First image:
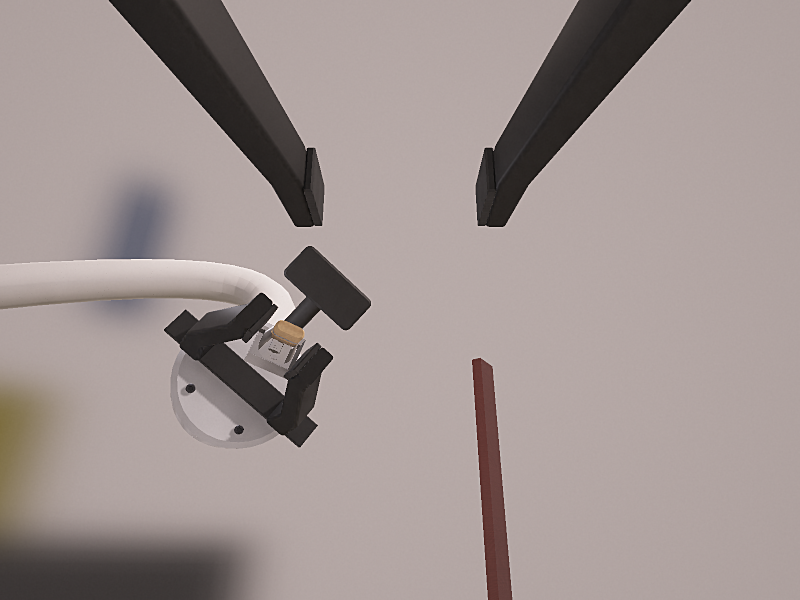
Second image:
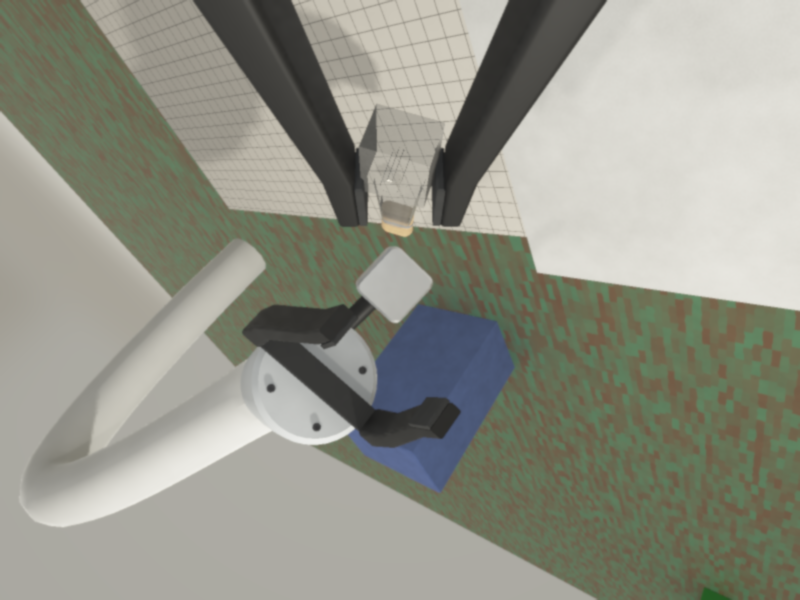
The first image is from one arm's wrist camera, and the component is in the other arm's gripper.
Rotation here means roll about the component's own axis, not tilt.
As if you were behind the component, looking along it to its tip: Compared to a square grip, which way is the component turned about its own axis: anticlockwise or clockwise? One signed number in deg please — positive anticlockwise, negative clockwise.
-17
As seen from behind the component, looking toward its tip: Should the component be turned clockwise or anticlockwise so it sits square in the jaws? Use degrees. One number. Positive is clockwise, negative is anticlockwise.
-17
